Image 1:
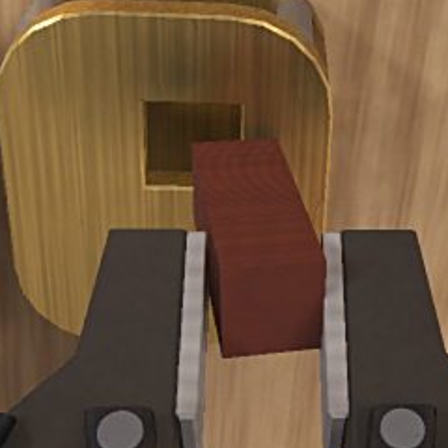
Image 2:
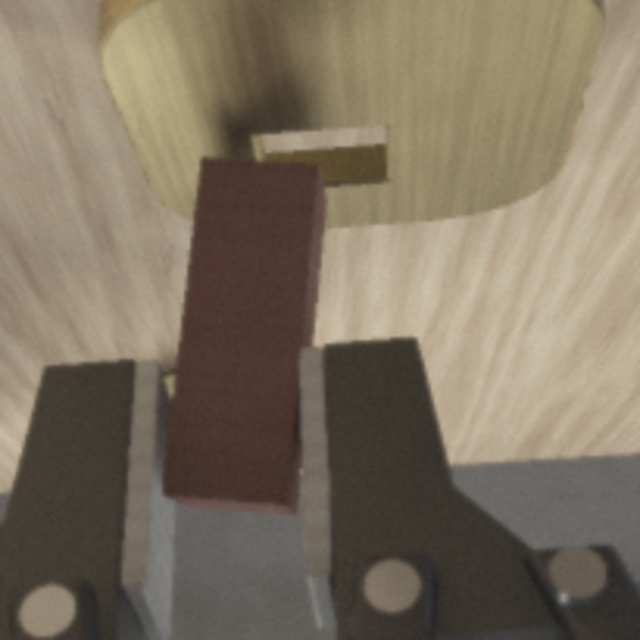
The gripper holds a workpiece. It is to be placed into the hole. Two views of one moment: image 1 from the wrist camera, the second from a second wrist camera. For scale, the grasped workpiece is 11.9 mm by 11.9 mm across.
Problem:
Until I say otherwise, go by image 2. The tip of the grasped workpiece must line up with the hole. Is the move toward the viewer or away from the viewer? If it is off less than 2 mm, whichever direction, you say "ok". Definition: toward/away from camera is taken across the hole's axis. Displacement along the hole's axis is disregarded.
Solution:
away
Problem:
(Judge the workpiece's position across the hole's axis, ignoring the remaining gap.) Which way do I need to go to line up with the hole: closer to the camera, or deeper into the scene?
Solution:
Deeper into the scene.
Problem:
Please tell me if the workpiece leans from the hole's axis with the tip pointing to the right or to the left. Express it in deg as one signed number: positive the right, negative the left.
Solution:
9
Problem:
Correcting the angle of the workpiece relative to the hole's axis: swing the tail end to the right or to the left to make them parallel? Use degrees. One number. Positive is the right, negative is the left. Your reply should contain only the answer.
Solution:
9
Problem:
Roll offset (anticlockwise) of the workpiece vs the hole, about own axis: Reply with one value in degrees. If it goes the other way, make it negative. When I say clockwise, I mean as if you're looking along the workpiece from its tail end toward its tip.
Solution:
1
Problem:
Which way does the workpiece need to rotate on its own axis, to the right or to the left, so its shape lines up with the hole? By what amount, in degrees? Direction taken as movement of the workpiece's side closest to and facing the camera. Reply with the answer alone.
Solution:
right, 1°
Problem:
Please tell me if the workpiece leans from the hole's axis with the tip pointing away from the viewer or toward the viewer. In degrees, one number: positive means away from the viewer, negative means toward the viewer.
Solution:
-6
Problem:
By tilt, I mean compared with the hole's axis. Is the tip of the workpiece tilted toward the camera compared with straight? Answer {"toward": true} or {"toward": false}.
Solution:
{"toward": true}
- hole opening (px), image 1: [192, 147]
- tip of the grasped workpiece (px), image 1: [235, 178]
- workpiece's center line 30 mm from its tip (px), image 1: [268, 292]
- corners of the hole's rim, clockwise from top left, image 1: [142, 103], [241, 106], [239, 189], [145, 187]
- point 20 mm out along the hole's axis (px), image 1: [182, 226]
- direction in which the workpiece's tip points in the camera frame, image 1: [-0.22, -0.44, 0.87]
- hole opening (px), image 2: [324, 160]
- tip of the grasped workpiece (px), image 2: [266, 179]
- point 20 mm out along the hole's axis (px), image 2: [336, 338]
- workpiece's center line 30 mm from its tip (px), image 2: [235, 468]
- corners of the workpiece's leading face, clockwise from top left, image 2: [200, 156], [319, 163], [327, 200], [218, 193]
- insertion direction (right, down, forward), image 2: [-0.07, -0.94, 0.34]
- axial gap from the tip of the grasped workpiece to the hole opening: 0.31 cm
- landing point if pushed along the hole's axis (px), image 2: [265, 152]
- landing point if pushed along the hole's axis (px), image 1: [235, 167]
